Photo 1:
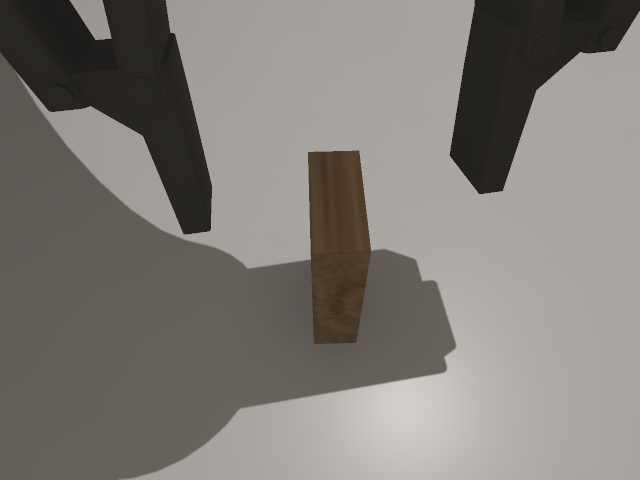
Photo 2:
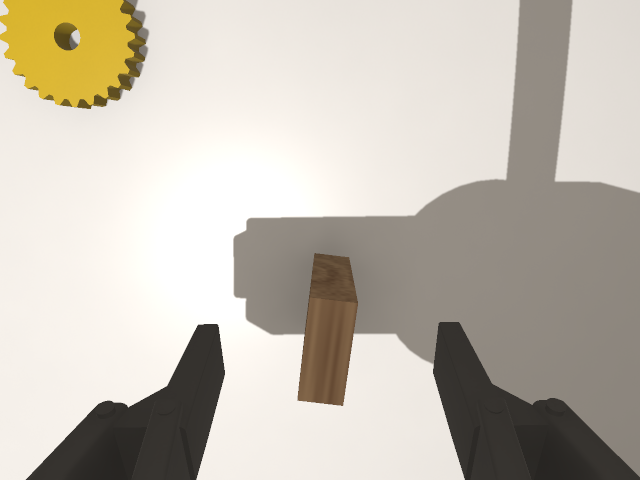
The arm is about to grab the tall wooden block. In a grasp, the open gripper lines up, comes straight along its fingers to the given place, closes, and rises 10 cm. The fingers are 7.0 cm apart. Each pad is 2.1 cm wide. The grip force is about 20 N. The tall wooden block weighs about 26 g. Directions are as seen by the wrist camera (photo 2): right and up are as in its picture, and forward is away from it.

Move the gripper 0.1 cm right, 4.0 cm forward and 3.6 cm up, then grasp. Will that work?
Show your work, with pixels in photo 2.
Open fingertips: [245, 239] and [415, 237]
Their height above the table: 3.0 cm
Way in: clear.
The fingers overlap it by 3.9 cm from their tips.
Width at the pads: 1.6 cm
Once gripped, the pads press on it head-on.
Weight: about 26 g
Center of mass: [326, 318]
The pads can hold that.
Answer: Yes.

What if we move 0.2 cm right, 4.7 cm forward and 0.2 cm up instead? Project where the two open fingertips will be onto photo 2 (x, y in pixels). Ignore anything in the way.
[249, 320] and [414, 319]
